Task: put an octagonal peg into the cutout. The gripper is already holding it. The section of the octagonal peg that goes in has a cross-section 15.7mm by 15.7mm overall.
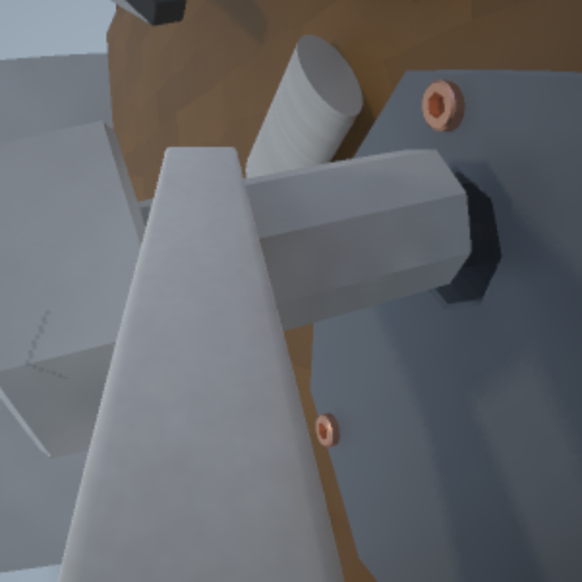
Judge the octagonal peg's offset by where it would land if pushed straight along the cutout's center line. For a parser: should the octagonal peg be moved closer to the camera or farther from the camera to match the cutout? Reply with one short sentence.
It should be moved farther from the camera.

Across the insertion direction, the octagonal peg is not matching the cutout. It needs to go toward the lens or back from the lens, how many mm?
Back from the lens, 4.5 mm.

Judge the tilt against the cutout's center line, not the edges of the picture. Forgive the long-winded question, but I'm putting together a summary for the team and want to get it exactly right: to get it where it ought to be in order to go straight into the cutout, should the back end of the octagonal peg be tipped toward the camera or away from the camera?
Toward

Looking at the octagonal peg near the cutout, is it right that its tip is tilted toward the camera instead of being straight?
Yes

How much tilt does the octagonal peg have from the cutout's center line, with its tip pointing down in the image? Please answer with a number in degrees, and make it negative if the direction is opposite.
-7

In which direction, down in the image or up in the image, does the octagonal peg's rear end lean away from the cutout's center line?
Down

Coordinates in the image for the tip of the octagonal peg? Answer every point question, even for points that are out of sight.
(428, 215)

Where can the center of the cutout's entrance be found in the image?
(451, 239)

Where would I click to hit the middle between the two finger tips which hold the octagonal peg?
(201, 244)

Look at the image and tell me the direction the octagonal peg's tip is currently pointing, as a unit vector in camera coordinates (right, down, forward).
[0.95, -0.24, 0.18]

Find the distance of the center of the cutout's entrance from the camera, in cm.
8.0 cm

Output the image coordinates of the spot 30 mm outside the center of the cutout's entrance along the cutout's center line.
(240, 261)

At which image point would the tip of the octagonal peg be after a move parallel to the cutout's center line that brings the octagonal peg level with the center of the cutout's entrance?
(471, 212)

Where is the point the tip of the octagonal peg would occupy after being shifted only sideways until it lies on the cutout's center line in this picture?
(408, 243)

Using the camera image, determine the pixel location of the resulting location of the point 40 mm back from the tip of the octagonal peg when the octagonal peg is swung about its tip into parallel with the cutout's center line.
(83, 245)
